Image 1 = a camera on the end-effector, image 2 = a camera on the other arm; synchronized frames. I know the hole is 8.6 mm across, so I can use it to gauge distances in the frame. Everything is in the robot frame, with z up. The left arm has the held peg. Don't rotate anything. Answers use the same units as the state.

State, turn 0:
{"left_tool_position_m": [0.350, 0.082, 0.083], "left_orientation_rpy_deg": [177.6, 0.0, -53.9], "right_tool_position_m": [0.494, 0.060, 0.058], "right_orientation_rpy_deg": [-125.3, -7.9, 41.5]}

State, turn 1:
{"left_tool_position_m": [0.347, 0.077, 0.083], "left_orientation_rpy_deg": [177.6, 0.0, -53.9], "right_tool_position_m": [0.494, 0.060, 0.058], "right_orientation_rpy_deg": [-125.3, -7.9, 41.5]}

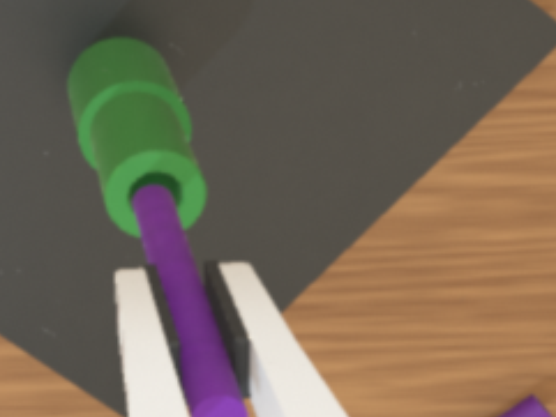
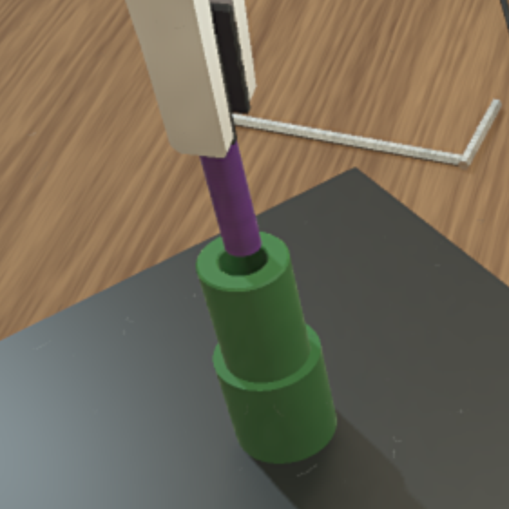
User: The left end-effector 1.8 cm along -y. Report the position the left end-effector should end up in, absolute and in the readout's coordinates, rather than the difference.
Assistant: [0.347, 0.059, 0.083]

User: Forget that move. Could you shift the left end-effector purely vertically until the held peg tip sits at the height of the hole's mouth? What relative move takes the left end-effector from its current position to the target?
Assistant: [0.000, 0.000, -0.003]
